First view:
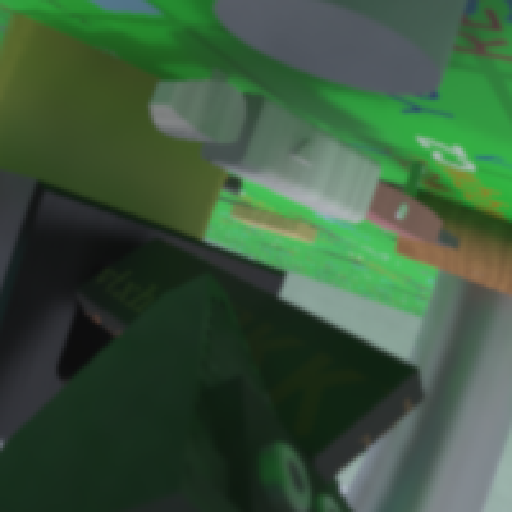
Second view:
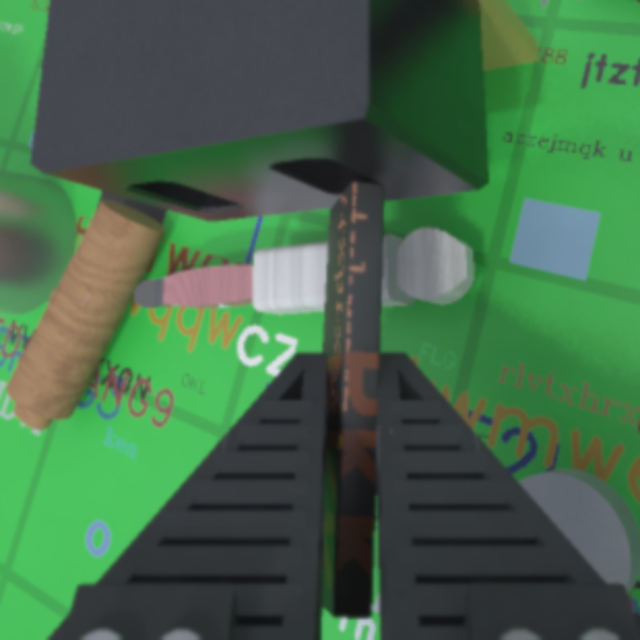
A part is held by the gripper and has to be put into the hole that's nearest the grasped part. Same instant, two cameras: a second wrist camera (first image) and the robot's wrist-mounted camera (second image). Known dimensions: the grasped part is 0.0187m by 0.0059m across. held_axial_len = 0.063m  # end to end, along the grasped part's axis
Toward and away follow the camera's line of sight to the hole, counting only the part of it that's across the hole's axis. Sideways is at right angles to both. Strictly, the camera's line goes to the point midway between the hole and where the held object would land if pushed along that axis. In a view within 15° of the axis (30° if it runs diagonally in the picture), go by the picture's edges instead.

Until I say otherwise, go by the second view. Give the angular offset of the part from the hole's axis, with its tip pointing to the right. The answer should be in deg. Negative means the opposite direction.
2.4

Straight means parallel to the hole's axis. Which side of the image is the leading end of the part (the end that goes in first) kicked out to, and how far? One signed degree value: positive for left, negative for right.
-2.4°

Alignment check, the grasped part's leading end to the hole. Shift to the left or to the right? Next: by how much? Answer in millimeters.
4.4 mm left

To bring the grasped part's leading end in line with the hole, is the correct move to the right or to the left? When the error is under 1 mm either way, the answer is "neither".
Left

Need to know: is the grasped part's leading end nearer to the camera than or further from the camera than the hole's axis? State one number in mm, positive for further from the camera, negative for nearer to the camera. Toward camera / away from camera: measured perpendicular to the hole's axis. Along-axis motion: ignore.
9.2

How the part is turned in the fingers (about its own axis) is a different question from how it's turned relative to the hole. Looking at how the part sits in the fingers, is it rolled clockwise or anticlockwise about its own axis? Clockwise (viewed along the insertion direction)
Clockwise

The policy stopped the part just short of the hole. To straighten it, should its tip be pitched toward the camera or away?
Its tip should be pitched toward the camera.

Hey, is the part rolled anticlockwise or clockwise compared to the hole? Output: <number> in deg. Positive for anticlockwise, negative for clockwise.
-41.2

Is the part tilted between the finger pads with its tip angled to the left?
No
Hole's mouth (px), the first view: [98, 325]
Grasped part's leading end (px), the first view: [122, 274]
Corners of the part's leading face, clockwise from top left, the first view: [73, 289], [157, 234], [168, 260], [86, 315]
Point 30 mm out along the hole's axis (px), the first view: [190, 378]
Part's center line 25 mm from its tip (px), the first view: [197, 320]
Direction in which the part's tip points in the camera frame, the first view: [-0.53, -0.35, 0.77]
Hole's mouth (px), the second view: [330, 178]
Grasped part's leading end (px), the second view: [355, 197]
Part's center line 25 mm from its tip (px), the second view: [349, 342]
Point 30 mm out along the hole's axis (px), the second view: [328, 365]
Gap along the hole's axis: 1.1 mm
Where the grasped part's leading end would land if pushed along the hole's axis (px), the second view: [355, 191]
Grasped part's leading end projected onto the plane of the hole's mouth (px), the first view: [119, 273]
